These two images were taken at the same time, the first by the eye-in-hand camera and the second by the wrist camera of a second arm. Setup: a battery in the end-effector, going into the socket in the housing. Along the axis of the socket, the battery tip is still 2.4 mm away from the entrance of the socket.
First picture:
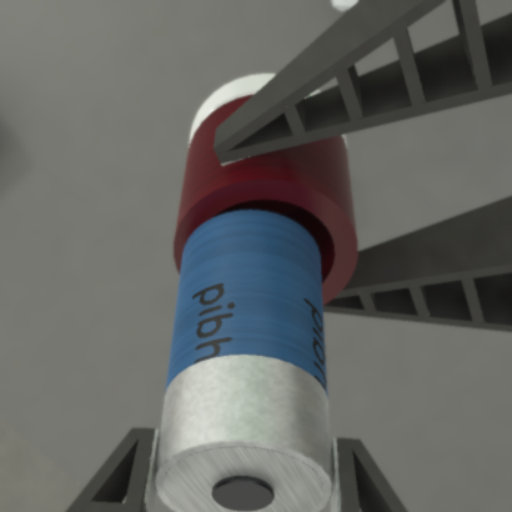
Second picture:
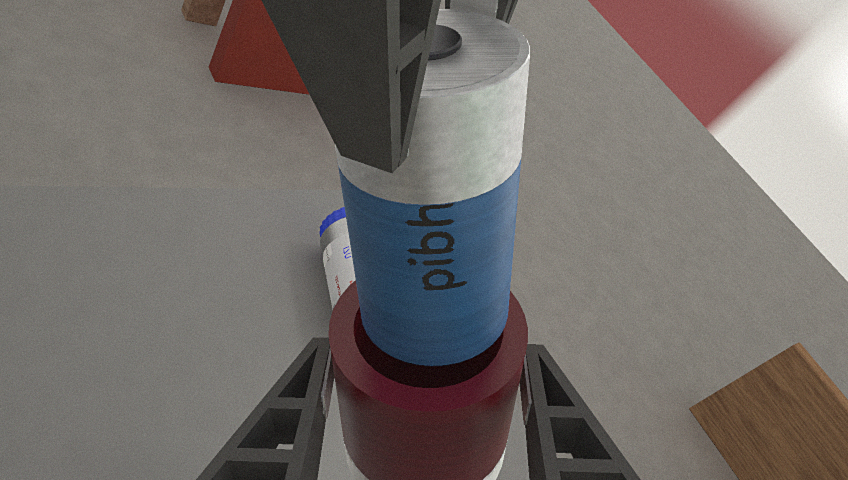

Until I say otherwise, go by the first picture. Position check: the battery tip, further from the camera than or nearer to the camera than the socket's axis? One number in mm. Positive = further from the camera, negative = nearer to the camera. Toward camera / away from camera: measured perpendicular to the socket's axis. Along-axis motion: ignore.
0.1
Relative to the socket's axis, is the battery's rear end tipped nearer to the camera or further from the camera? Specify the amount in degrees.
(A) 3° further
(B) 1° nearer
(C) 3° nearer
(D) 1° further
A
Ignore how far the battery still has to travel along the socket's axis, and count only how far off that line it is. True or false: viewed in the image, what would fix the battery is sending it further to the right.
True
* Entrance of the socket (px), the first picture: (265, 255)
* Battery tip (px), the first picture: (251, 262)
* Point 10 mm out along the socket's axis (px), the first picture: (264, 283)
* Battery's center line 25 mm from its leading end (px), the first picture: (248, 342)
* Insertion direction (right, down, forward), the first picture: [0.05, -0.70, 0.72]
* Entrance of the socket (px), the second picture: (428, 324)
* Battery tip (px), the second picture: (434, 307)
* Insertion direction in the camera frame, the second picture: [-0.02, 0.73, 0.68]
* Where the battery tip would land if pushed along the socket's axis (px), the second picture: (434, 314)
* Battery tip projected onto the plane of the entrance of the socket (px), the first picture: (251, 255)
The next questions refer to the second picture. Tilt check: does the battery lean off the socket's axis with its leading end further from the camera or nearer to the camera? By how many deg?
1° nearer
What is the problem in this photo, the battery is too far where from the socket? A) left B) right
B
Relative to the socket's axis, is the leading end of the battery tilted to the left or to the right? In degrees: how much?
3° right
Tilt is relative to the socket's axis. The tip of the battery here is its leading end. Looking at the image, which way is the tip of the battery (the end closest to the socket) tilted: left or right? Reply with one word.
right
